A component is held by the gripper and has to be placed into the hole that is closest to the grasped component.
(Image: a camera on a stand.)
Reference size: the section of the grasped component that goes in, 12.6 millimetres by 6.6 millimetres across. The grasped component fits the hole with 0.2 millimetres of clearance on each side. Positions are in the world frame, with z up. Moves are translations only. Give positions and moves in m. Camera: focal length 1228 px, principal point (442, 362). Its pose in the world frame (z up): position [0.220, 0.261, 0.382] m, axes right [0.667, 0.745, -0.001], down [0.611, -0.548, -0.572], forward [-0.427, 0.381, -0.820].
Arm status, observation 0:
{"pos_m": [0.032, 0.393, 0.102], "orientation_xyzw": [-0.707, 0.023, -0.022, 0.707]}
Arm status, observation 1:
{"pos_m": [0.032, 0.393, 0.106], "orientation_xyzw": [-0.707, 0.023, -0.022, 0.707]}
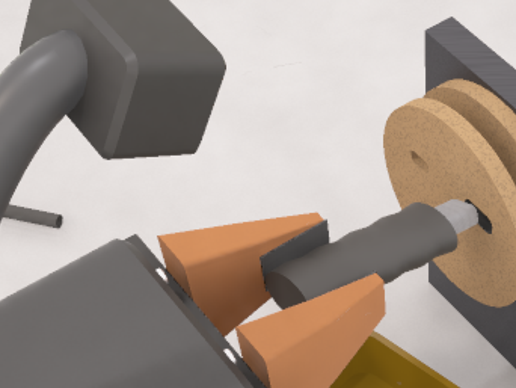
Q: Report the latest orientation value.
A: [-0.707, 0.023, -0.022, 0.707]

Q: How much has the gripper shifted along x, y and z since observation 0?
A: [0.000, 0.000, 0.004]

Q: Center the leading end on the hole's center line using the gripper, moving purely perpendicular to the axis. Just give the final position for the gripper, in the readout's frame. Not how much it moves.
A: [0.035, 0.393, 0.104]

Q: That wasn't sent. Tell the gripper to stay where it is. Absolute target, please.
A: [0.032, 0.393, 0.106]
